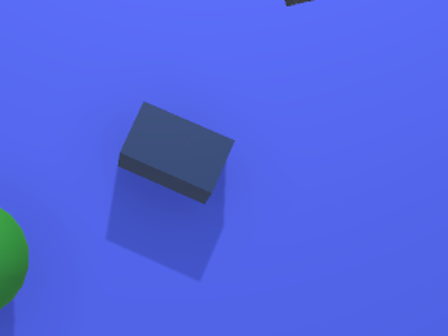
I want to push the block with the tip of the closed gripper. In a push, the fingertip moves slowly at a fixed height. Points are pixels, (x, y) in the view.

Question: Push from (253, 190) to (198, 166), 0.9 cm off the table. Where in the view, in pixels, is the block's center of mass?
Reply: (174, 153)

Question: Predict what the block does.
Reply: It slides along with almost no turn.
